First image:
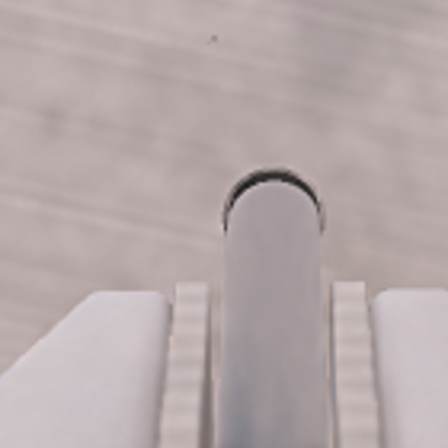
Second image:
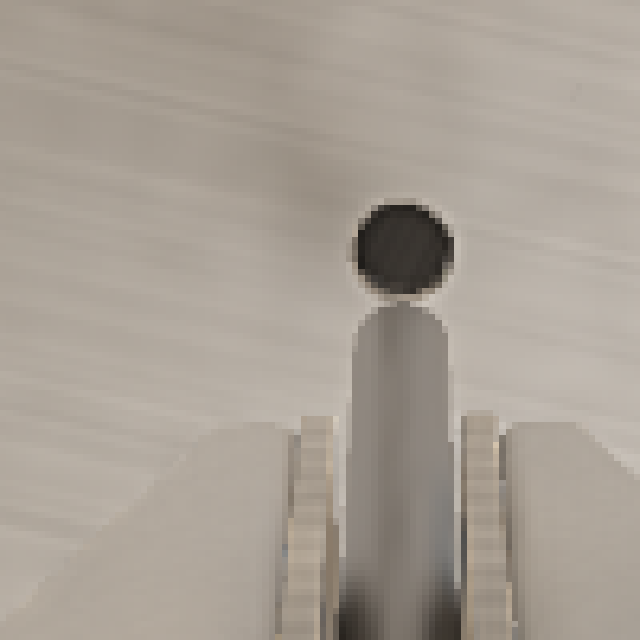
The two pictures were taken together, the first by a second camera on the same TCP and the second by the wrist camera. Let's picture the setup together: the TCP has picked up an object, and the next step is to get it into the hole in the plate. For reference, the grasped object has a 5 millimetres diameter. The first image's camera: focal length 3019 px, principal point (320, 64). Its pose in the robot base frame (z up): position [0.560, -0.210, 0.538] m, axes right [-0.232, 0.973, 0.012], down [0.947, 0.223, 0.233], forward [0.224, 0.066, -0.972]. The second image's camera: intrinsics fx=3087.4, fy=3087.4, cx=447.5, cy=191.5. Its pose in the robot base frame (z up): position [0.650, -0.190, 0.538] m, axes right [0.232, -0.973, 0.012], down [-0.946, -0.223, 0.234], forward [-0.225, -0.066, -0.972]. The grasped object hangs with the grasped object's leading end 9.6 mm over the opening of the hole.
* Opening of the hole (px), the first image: (274, 217)
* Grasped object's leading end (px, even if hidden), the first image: (274, 222)
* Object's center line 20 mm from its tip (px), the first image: (273, 341)
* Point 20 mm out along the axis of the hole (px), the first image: (273, 327)
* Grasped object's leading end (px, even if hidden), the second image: (401, 344)
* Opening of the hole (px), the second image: (402, 251)
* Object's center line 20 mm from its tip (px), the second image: (400, 464)
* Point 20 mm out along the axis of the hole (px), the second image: (401, 354)
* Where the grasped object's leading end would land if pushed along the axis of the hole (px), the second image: (401, 295)
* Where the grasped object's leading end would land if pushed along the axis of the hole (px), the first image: (274, 174)
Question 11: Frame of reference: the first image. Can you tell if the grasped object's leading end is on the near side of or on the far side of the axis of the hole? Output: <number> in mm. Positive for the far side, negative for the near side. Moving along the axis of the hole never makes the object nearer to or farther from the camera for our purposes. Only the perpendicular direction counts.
-2.5
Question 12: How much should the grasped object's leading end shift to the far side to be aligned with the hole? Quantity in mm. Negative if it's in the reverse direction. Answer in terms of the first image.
2.5
